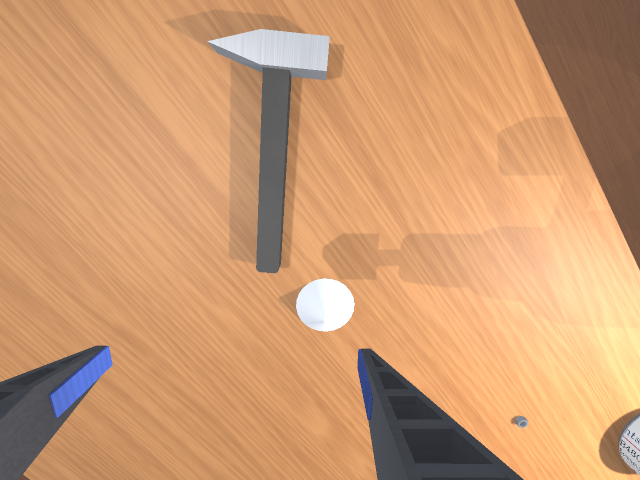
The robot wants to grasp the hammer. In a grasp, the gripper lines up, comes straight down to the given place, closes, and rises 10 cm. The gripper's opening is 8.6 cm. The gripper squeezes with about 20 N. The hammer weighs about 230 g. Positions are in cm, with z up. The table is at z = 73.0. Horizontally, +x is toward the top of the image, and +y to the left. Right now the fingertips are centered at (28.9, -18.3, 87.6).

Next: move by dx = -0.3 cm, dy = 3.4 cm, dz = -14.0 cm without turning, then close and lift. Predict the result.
It swings in the fingers, since they grip too far from its center of mass.
